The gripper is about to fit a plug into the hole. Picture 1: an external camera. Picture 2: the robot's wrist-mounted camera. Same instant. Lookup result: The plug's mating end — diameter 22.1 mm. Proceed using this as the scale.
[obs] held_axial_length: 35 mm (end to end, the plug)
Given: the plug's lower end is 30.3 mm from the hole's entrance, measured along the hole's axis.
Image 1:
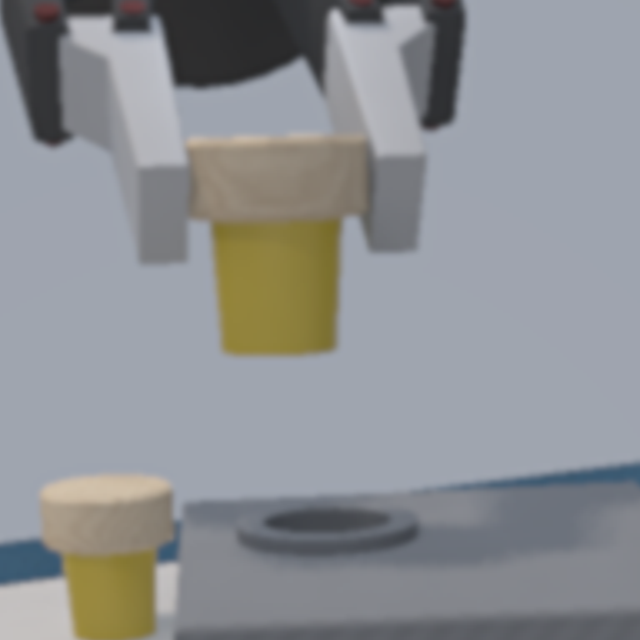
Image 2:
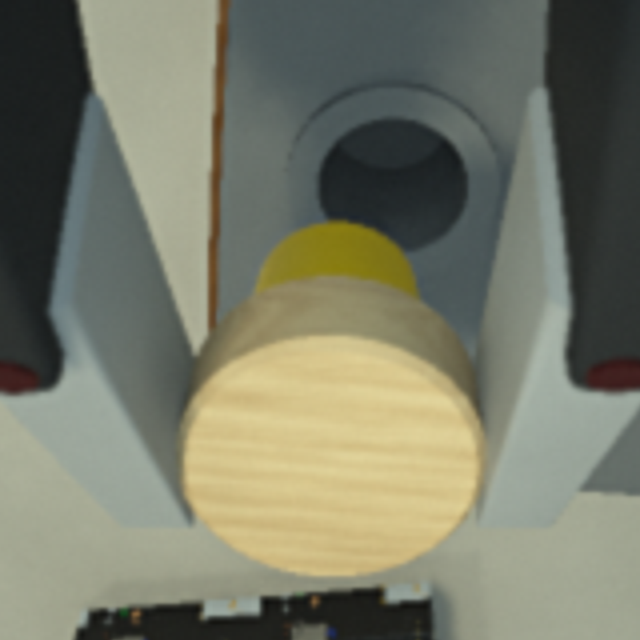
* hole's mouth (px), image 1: (327, 520)
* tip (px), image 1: (279, 350)
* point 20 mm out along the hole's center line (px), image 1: (323, 407)
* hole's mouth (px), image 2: (393, 188)
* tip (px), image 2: (336, 293)
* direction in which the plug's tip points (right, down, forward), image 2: [-0.01, -0.64, 0.77]
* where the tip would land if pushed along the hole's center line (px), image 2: (342, 192)
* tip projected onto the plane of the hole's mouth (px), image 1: (285, 523)
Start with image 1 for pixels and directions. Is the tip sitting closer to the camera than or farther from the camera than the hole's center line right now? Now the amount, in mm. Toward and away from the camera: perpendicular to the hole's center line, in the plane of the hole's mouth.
closer, 1.9 mm
